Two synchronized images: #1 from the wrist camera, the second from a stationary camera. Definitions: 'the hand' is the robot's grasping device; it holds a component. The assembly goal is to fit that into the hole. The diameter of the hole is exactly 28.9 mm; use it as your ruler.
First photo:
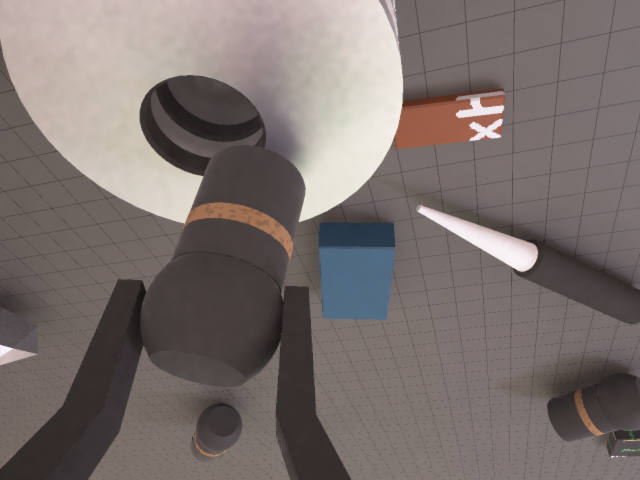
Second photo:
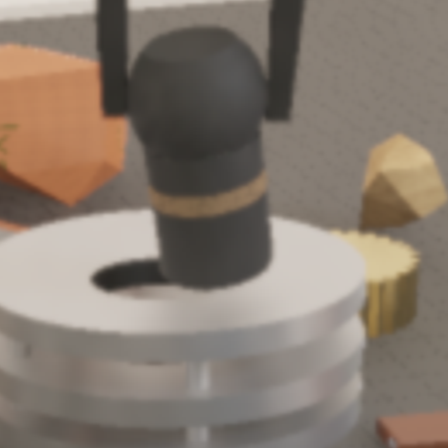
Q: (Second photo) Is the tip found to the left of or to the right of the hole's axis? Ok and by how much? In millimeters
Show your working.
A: Tip at (218,265), hole at (157,277)
Gap along the axis ≈ 5.7 mm
Pushed straight in, it lands at (217,290)
Its miss has a component of 60.3 px right
Scale that way ≈ 4.46 px/mm
Offset = 60.3 / 4.46 = 13.5 mm
Answer: 13.5 mm right
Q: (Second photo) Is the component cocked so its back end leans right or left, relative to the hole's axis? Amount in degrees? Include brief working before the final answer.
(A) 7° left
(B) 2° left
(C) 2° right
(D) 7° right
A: Tip at (218,265)
50 mm back along its center line: (189,45)
If it were straight, that would be at (219,33)
The difference has a component of 29.8 px left
At about 4.8 px/mm, that's 29.8 / 4.8 = 6.2 mm
Its back end leans asin(6.2 / 50) = 7° that way, so its tip points right
Answer: A
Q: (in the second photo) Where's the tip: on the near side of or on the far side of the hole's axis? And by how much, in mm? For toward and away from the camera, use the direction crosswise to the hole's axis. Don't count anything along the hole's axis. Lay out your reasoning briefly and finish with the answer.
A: The second photo: tip at (218,265), hole at (157,277)
The first photo: tip at (257,178), hole at (203,131)
Let g be the gap along the axis, d the offset away from the second photo's camera, and s the offset to the right in the second photo
s ≈ 13.5 mm
In the second photo it looks 2.4 mm out along the axis: 0.95 g + 0.31 d = 2.4
In the first photo it looks 6.9 mm out along the axis: 0.65 g - 0.71 d - 0.27 s = 6.9
Solving: g = 5.7 mm, d = -9.7 mm
Answer: 9.7 mm to the near side
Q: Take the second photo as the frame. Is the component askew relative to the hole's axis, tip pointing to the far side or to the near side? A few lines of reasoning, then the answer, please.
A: If it were straight, the component would be seen about 72° from end-on
It's seen about 65° from end-on
Its back end leans 72 - 65 = 7° to the near side, so its tip points to the far side
Answer: far side
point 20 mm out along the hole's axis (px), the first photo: (186,187)
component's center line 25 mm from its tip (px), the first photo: (231,262)
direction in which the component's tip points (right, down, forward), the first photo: [0.17, -0.83, 0.54]
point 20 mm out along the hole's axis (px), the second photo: (156,190)
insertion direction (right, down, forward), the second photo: [0.03, 0.87, 0.49]
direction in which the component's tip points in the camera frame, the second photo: [0.16, 0.79, 0.59]
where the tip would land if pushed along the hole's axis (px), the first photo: (260,163)
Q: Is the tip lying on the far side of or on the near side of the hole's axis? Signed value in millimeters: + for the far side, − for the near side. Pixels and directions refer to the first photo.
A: 5.7
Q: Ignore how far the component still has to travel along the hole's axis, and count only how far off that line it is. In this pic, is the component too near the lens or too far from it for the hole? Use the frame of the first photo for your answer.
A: Too far
